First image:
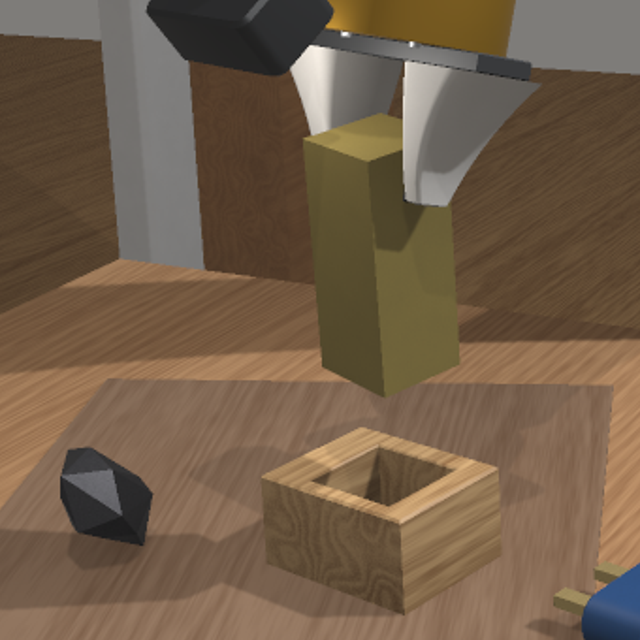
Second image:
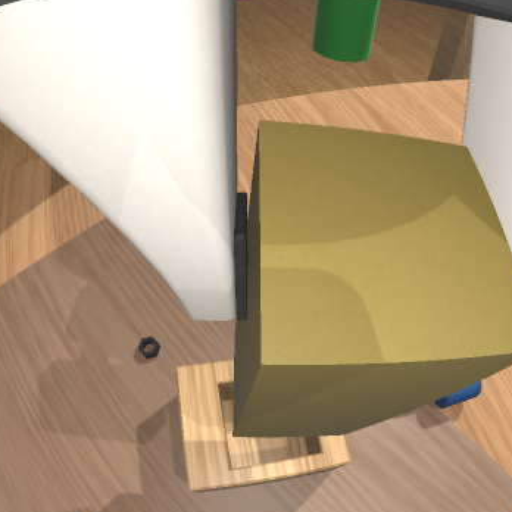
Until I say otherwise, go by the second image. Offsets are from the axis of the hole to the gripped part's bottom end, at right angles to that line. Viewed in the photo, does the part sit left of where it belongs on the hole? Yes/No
No

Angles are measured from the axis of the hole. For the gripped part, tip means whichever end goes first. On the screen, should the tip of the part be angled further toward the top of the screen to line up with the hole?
No

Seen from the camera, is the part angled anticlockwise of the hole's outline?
No

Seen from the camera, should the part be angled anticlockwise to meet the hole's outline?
Yes

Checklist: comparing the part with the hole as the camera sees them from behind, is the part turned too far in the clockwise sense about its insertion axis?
Yes

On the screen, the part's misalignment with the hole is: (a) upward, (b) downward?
(a) upward

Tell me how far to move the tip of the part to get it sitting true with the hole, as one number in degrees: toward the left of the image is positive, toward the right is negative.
-4°

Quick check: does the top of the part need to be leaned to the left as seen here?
Yes.
